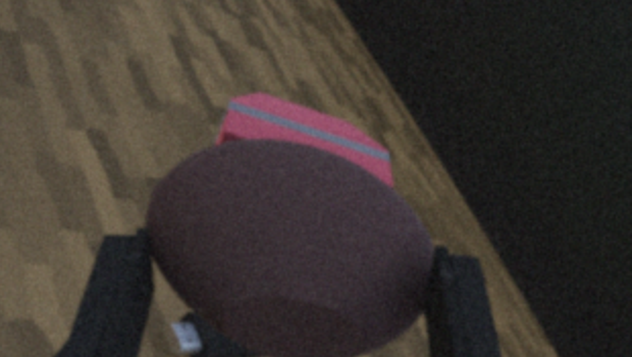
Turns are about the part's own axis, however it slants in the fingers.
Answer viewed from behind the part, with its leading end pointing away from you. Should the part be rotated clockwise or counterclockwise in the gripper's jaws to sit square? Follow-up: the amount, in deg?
Counterclockwise, 18°

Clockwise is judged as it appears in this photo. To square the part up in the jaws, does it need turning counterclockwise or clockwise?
Counterclockwise

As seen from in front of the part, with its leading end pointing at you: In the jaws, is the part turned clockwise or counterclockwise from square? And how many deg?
Counterclockwise, 18°
